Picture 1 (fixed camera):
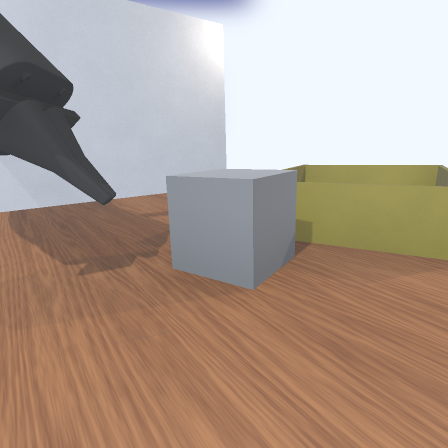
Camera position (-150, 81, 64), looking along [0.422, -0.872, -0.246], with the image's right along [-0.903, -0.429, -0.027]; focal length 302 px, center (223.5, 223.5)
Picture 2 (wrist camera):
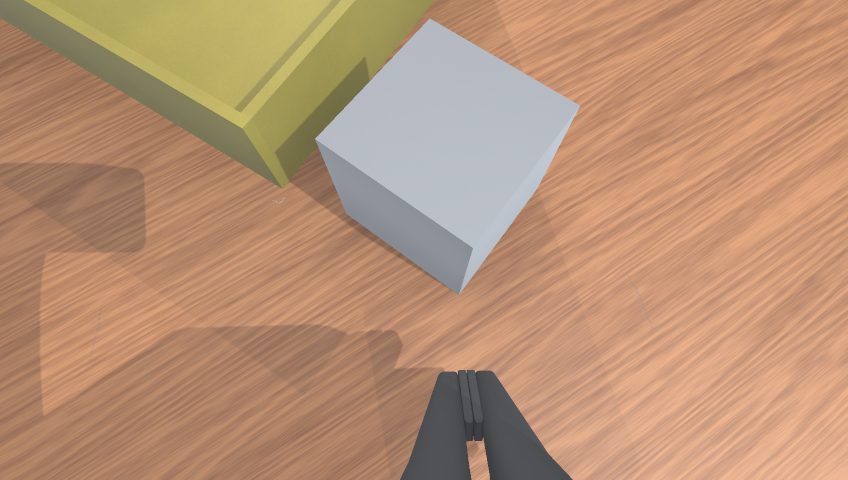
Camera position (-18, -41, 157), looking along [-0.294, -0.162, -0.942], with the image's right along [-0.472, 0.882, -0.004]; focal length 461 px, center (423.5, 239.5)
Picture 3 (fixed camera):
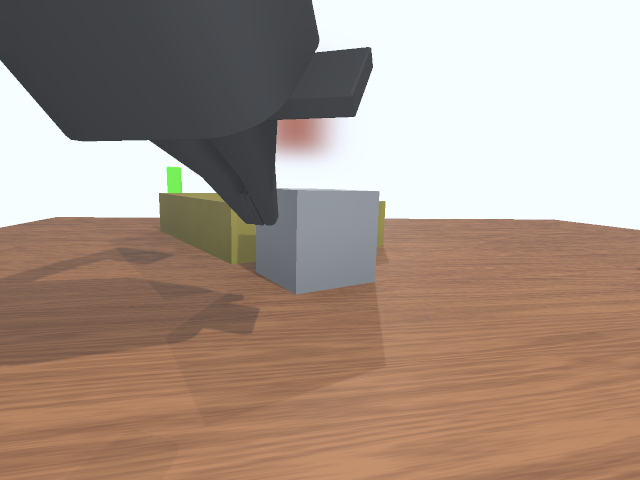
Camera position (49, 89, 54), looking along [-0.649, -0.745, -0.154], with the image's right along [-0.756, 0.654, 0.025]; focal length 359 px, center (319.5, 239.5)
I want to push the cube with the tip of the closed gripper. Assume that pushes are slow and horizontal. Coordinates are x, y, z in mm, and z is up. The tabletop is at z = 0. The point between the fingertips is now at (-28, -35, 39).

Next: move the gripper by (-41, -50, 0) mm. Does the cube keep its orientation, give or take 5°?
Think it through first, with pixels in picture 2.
The push goes from (466, 378) to (375, 163).
In picture 2, it goes mostly up.
The center of mass is at (445, 167). Projected to the push's height, it's at (447, 145).
The push's line passes left of the center of mass.
Pushing up, left of the center of mass, turns it clockwise.
Answer: No.

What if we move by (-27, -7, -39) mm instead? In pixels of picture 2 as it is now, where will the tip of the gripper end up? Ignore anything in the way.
(473, 301)
